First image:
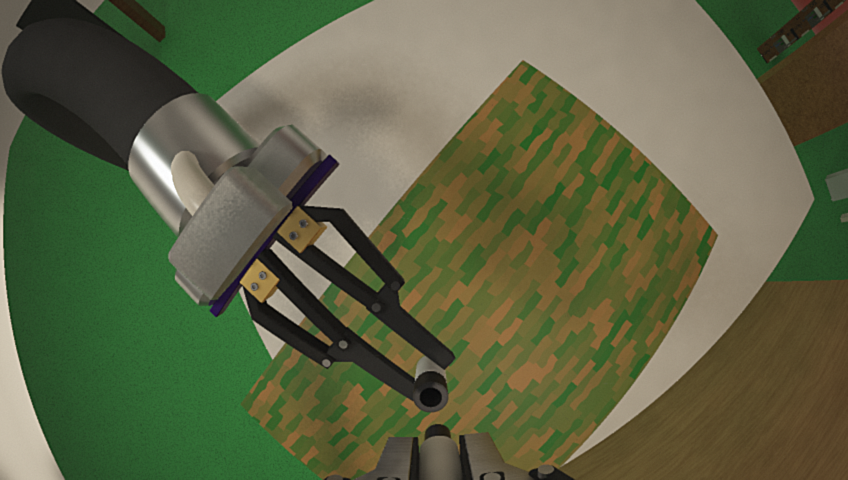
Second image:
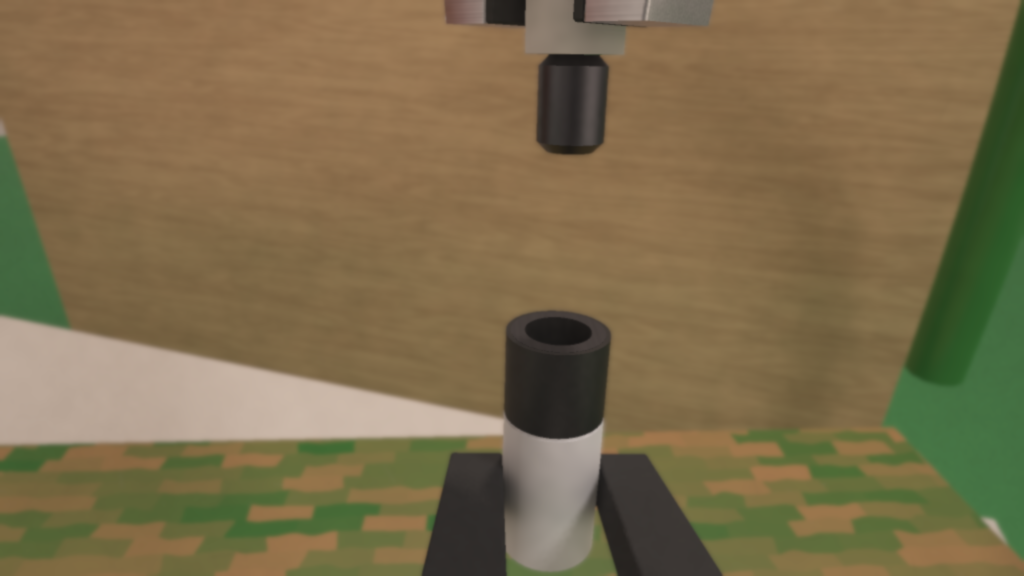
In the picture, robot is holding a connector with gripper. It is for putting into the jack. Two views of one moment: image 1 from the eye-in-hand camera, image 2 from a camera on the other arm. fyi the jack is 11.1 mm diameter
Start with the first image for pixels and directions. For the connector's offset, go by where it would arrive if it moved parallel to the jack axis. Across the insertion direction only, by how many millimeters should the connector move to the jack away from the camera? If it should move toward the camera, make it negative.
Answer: -3.3 mm
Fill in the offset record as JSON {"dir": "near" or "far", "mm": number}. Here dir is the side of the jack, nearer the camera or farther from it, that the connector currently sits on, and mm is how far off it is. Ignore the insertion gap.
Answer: {"dir": "far", "mm": 3.3}
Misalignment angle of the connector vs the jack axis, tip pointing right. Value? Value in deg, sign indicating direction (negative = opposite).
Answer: -1
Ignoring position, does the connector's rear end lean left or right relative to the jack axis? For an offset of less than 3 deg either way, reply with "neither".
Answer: neither
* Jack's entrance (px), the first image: (430, 397)
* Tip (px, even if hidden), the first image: (437, 432)
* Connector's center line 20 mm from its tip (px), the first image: (439, 460)
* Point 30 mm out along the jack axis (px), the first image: (430, 428)
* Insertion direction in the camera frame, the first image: [0.02, 0.04, 1.00]
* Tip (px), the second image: (569, 151)
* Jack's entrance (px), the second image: (558, 330)
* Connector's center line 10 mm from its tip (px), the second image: (572, 83)
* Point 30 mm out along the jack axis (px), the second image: (569, 144)
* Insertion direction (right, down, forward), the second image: [-0.02, 0.93, 0.36]
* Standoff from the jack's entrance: 28.4 mm
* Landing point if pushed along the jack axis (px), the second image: (559, 320)
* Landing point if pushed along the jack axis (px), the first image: (436, 403)
